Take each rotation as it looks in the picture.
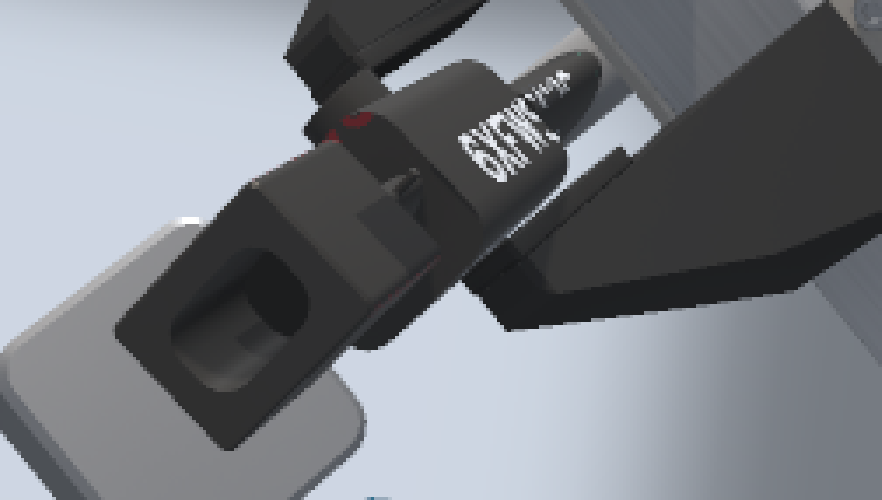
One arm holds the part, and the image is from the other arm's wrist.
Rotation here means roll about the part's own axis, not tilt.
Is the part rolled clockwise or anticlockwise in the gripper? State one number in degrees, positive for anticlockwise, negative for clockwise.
+5
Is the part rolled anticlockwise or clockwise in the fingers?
Anticlockwise
